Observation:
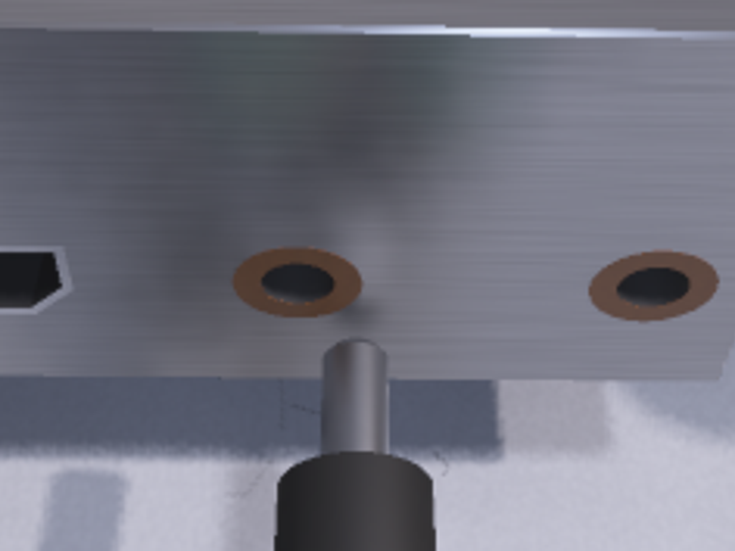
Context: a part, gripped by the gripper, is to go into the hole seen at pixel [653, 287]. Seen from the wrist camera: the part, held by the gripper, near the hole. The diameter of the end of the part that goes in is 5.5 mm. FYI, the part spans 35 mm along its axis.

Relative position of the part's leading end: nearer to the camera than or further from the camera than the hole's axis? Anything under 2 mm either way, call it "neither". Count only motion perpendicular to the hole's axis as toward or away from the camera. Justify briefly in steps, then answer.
Tip at [355, 349], hole at [653, 287]
Gap along the axis ≈ 1.6 mm
Pushed straight in, it lands at [355, 332]
Its miss has a component of 25.7 px further from the camera
Scale that way ≈ 6.32 px/mm
Offset = 25.7 / 6.32 = 4.1 mm
Final answer: further
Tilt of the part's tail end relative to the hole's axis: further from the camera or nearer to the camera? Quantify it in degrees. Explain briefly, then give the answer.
If it were straight, the part would be seen about 62° from end-on
It's seen about 62° from end-on
Its tail end leans 62 - 62 = 0°
Final answer: 0 degrees
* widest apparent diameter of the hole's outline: 74 px
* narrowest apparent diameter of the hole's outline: 39 px
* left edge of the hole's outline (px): [616, 289]
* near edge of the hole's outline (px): [654, 267]
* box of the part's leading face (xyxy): [332, 338, 377, 361]
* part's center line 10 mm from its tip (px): [355, 474]
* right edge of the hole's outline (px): [690, 284]
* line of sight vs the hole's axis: 61 degrees
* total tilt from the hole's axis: 1 degree
